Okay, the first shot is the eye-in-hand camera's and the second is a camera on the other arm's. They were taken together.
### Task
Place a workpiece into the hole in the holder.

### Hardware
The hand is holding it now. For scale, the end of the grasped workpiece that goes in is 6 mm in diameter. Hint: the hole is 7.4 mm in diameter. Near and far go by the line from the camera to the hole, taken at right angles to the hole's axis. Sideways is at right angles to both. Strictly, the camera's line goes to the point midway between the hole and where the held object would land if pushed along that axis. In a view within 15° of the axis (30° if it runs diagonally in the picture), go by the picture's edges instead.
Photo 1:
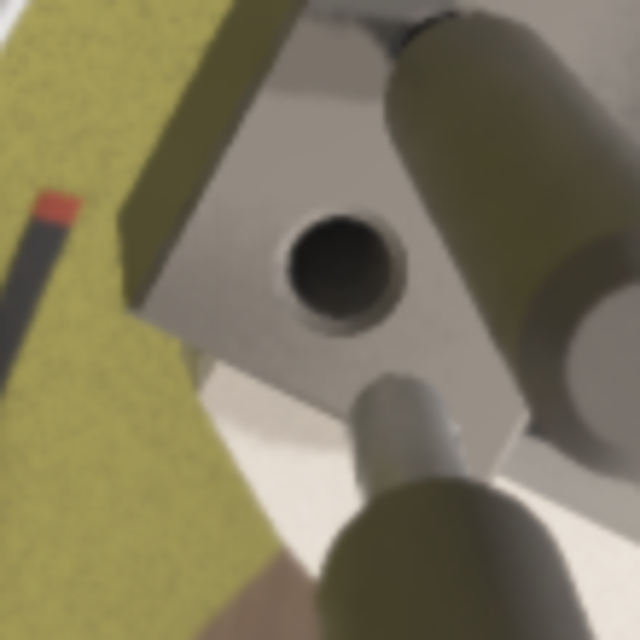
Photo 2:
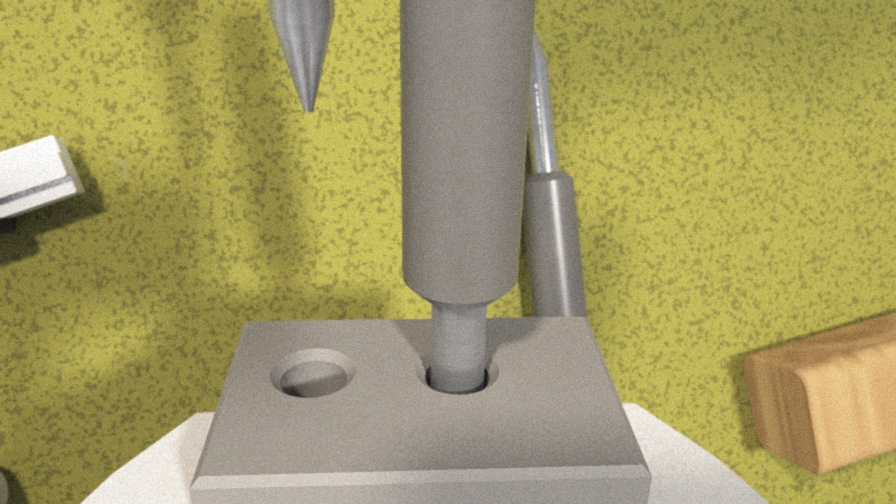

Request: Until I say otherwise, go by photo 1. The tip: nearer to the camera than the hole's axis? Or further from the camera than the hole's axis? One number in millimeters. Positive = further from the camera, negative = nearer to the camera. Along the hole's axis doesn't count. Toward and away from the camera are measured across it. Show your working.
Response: Photo 1: tip at [387, 379], hole at [340, 271]
Photo 2: tip at [308, 111], hole at [313, 372]
Let g be the gap along the axis, d the offset away from photo 1's camera, and s the offset to the right in photo 1
s ≈ 0.4 mm
In photo 1 it looks 6.9 mm out along the axis: 0.28 g + 0.96 d = 6.9
In photo 2 it looks 24.5 mm out along the axis: 0.82 g - 0.37 d - 0.44 s = 24.5
Solving: g = 29.5 mm, d = -1.4 mm
Answer: -1.4
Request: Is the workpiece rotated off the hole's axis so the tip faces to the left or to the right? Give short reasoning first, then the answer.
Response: Tip at [387, 379]
30 mm back along its center line: [433, 561]
If it were straight, that would be at [456, 566]
The difference has a component of 19.9 px to the left
At about 20.46 px/mm, that's 19.9 / 20.46 = 1.0 mm
Its rear end leans asin(1.0 / 30) = 2° that way, so its tip points to the right
Answer: right
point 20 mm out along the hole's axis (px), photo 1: [372, 357]
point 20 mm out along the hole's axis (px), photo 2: [301, 206]
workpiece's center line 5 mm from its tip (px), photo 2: [305, 58]
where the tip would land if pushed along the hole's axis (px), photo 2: [325, 367]
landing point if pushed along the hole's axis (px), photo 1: [338, 249]
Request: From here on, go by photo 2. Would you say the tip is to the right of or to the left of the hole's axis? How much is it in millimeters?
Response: right, 1.4 mm
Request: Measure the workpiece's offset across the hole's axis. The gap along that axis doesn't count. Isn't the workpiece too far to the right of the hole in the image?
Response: Yes
